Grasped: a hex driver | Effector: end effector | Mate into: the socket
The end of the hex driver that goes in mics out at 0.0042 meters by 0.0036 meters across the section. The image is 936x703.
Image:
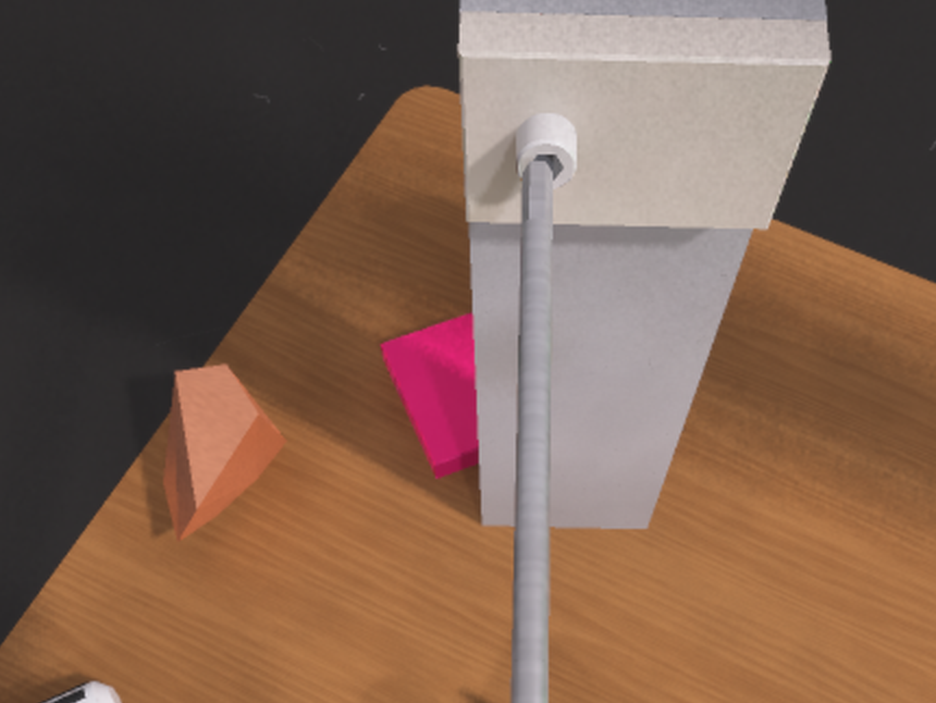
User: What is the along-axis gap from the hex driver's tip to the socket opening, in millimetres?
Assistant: 3.2 mm
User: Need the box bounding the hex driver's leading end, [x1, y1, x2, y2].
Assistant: [523, 160, 552, 181]
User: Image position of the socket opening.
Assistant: x=546, y=167
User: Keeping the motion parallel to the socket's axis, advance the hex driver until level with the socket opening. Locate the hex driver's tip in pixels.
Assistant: x=537, y=152
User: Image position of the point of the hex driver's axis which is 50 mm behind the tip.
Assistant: x=532, y=499
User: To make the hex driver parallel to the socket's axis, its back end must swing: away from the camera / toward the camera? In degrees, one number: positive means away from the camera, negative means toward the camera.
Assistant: 0.0
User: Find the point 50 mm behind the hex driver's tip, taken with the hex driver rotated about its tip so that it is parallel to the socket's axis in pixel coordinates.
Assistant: x=532, y=499
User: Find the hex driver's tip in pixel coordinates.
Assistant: x=537, y=171
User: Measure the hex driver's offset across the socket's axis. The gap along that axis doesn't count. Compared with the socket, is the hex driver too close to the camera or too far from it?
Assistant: Too close
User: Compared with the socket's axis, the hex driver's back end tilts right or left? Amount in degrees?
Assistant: 0.0°
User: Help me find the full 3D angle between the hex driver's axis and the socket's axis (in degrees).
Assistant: 0.0°
